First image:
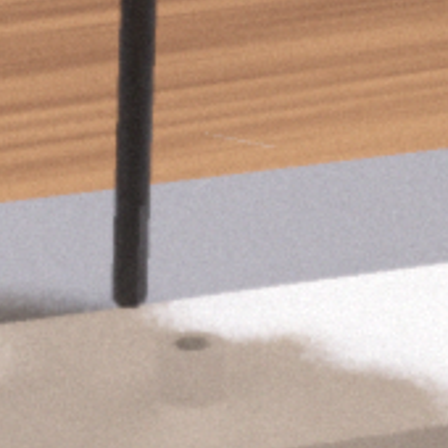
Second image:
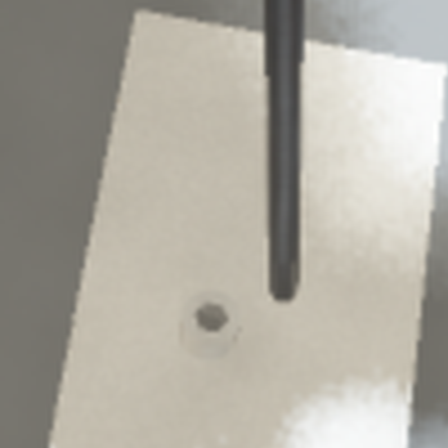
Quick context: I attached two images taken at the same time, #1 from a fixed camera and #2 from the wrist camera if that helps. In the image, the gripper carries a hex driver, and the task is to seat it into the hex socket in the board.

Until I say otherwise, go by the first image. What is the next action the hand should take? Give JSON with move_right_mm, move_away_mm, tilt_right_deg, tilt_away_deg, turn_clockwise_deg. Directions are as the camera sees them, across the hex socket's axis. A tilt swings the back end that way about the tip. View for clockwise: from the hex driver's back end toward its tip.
{"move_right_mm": 5.4, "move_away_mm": -5.2, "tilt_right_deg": -2, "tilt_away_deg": 7, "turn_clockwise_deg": 7}
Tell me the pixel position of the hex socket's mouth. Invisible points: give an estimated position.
[192, 343]
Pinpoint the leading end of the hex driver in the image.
[129, 302]
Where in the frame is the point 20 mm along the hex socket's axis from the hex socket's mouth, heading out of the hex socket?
[190, 121]
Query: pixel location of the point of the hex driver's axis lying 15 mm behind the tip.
[133, 146]
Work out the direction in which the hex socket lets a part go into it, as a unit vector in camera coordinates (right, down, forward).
[0.01, 0.93, 0.36]
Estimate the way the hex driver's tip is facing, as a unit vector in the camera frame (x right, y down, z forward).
[-0.03, 0.88, 0.47]
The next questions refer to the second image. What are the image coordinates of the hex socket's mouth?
[211, 317]
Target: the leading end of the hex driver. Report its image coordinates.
[283, 291]
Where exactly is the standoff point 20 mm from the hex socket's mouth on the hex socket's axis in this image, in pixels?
[232, 238]
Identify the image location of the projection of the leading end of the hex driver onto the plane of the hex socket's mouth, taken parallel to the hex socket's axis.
[281, 298]
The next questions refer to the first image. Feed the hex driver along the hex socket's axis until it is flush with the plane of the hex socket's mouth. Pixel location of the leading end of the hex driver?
[129, 322]
